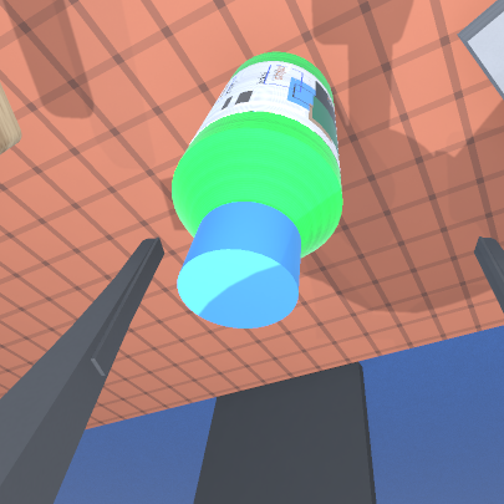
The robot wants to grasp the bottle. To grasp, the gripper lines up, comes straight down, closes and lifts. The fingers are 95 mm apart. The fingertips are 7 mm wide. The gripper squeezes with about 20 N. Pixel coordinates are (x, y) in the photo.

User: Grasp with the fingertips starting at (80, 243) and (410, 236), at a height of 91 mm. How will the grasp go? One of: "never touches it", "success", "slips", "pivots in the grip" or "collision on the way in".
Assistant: success
